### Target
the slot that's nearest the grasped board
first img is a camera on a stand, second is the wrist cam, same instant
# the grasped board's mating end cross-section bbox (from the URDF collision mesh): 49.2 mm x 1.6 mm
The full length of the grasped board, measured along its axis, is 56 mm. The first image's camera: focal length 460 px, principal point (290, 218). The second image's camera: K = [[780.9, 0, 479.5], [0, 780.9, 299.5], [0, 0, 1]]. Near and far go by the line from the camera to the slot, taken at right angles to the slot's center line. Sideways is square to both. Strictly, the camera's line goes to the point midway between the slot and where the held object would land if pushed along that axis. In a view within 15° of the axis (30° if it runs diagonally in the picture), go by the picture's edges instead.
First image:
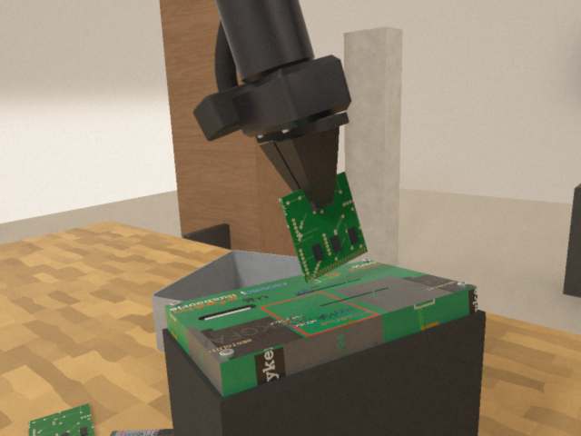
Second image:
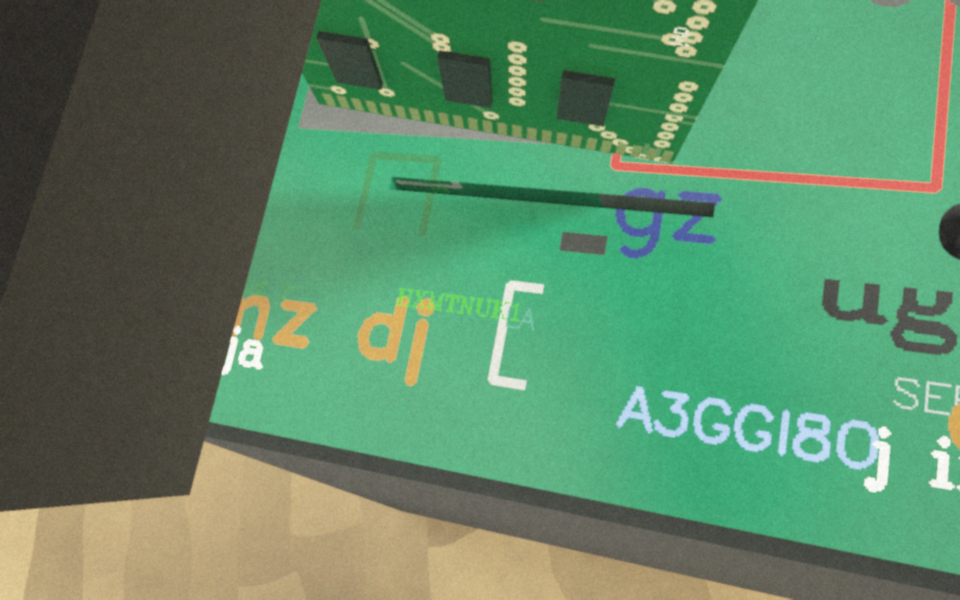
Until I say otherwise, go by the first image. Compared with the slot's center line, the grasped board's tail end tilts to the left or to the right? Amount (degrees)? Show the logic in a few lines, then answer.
Leading end at (337, 266)
30 mm back along its center line: (324, 223)
If it were straight, that would be at (334, 220)
The difference has a component of 9.5 px to the left
At about 1.59 px/mm, that's 9.5 / 1.59 = 6.0 mm
Its tail end leans asin(6.0 / 30) = 12° that way, so its leading end points to the right
Final answer: left, 12°

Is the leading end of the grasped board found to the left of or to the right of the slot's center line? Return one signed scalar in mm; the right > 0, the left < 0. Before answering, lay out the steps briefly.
Leading end at (337, 266), slot at (329, 286)
Gap along the axis ≈ 13.1 mm
Pushed straight in, it lands at (339, 286)
Its miss has a component of 9.8 px to the right
Scale that way ≈ 1.54 px/mm
Offset = 9.8 / 1.54 = 6.4 mm
Final answer: 6.4

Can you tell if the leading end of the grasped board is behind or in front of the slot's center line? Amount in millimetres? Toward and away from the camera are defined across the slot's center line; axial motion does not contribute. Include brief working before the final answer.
The first image: leading end at (337, 266), slot at (329, 286)
The second image: leading end at (493, 128), slot at (541, 195)
Let g be the gap along the axis, d the offset away from the first image's camera, and s the offset to the right in the first image
s ≈ 6.4 mm
In the first image it looks 12.3 mm out along the axis: 0.96 g + 0.28 d = 12.3
In the second image it looks -1.5 mm across the axis (right is positive): -0.93 d - 0.37 s = -1.5
Solving: g = 13.1 mm, d = -0.9 mm
Final answer: in front, 0.9 mm

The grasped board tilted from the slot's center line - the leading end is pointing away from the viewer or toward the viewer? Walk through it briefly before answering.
If it were straight, the grasped board would be seen about 76° from end-on
It's seen about 69° from end-on
Its tail end leans 76 - 69 = 7° toward the viewer, so its leading end points away from the viewer
Final answer: away

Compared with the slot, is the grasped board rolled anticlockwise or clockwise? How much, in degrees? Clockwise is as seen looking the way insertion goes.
0°

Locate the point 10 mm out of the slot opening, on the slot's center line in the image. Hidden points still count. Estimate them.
(328, 271)

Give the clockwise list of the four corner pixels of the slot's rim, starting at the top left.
(295, 294), (359, 278), (361, 279), (297, 295)

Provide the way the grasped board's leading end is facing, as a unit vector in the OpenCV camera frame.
[0.30, 0.93, 0.23]

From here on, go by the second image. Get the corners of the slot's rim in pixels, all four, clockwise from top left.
(391, 176), (715, 202), (713, 217), (388, 189)

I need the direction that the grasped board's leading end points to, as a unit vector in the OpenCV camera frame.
[0.04, 0.21, 0.98]

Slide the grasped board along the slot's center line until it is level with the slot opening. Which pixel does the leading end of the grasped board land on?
(515, 167)

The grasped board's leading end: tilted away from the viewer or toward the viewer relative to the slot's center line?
away
